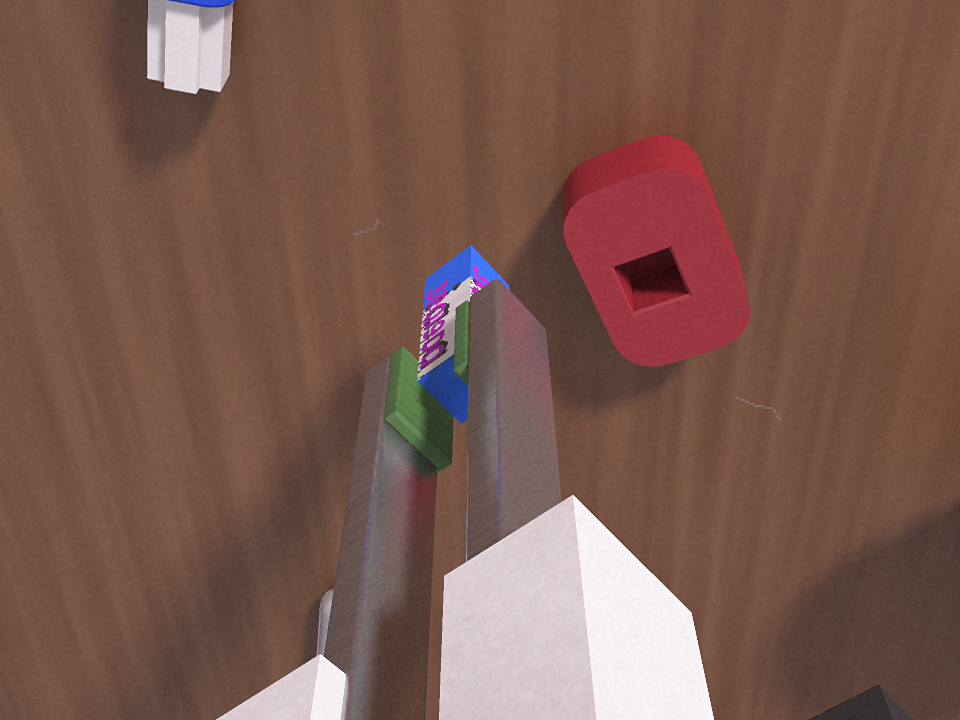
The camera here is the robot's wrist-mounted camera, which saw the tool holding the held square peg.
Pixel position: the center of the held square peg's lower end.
(467, 282)
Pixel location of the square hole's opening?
(651, 282)
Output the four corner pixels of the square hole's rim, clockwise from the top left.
(613, 269), (669, 249), (688, 295), (634, 313)
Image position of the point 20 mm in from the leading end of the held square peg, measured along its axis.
(466, 346)
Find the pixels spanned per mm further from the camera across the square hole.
4.9
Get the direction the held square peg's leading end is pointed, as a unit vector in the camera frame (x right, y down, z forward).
[0.00, -0.53, 0.85]
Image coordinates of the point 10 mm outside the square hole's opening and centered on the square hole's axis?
(655, 315)
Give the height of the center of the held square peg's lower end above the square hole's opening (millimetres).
11.0
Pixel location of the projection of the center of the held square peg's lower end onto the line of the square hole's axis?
(655, 318)
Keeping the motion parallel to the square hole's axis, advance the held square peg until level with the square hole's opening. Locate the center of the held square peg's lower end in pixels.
(471, 246)
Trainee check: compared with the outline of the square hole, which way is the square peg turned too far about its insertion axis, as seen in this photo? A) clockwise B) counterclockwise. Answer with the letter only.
B
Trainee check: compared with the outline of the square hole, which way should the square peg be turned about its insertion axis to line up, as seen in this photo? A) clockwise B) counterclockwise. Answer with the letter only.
A
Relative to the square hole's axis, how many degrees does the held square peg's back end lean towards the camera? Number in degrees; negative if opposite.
4
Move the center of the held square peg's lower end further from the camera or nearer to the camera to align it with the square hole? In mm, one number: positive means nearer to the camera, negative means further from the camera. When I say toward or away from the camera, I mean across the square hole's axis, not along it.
-7.8
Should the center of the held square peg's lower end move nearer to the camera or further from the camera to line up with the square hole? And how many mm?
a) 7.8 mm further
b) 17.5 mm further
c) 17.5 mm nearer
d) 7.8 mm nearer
a
